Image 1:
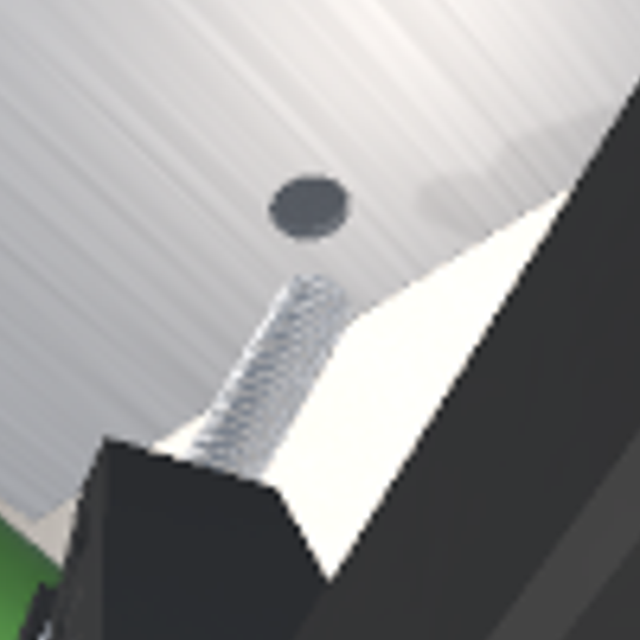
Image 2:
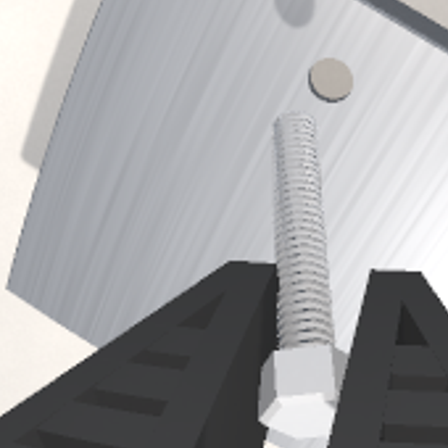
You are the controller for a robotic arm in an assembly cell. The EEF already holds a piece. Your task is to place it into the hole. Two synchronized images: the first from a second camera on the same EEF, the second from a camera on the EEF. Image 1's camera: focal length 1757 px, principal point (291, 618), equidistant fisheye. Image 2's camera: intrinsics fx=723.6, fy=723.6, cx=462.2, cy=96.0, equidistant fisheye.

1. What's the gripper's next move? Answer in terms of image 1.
Swing the piece's rear end 26.5° right, pivoting on its leading end. Shift the piece 2.0 mm farther from the camera. Then guide it straight in.

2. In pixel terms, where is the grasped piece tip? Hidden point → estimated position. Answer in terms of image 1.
(318, 301)

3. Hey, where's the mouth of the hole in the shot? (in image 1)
(310, 208)

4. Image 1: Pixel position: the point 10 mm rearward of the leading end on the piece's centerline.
(260, 402)

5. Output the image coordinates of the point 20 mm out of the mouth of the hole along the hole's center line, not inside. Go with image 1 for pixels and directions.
(337, 392)

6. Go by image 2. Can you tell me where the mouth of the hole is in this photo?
(330, 80)

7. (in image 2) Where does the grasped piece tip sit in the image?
(294, 125)

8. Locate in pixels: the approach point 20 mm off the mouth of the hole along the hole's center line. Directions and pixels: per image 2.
(292, 137)

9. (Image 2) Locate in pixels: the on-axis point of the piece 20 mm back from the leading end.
(302, 276)

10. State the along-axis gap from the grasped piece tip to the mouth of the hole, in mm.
13.1

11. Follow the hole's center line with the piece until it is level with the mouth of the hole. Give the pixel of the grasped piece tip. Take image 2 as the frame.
(318, 90)

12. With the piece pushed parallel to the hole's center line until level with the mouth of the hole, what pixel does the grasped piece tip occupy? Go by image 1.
(301, 186)
